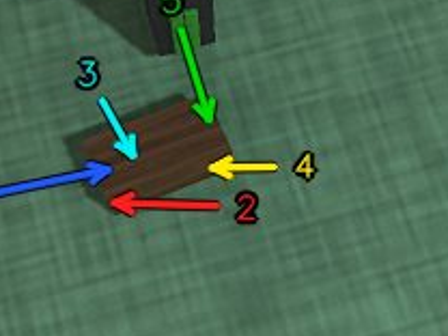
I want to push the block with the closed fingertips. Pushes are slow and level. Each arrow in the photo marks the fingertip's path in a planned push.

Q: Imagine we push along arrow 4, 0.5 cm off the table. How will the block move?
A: It slides along with almost no turn.
